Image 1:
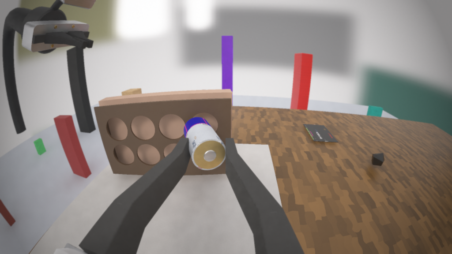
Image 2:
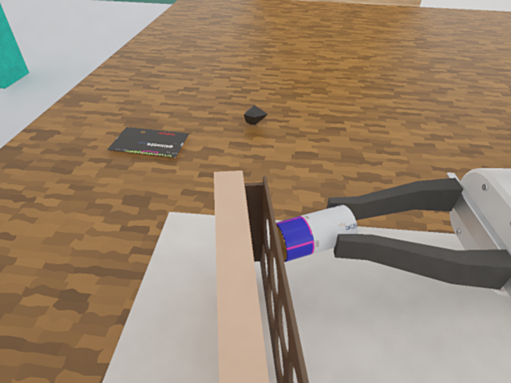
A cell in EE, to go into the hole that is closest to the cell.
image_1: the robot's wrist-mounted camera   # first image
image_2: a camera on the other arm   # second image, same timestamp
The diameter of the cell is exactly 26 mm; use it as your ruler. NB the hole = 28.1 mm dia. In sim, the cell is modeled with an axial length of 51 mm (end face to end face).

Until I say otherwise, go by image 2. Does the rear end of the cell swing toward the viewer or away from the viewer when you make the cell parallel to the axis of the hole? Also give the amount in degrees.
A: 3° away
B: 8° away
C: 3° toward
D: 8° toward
D

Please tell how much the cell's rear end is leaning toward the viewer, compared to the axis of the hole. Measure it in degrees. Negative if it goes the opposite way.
-8

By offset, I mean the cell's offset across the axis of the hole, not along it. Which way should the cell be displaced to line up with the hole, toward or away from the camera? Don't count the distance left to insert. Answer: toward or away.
away

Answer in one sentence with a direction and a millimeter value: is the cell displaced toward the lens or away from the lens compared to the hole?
It is displaced 3.3 mm toward the lens.

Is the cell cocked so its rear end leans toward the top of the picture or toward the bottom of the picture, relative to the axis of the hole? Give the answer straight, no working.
Up

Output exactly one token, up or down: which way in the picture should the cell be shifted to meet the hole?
up
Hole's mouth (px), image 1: (203, 126)
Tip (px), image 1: (196, 129)
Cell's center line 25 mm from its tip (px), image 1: (202, 140)
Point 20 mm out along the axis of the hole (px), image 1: (203, 134)
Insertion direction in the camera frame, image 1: [-0.10, -0.39, 0.92]
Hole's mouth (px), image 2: (270, 233)
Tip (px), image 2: (279, 242)
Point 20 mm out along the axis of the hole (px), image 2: (300, 232)
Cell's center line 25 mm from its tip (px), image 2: (313, 232)
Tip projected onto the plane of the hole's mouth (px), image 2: (271, 243)
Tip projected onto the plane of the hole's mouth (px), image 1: (197, 127)
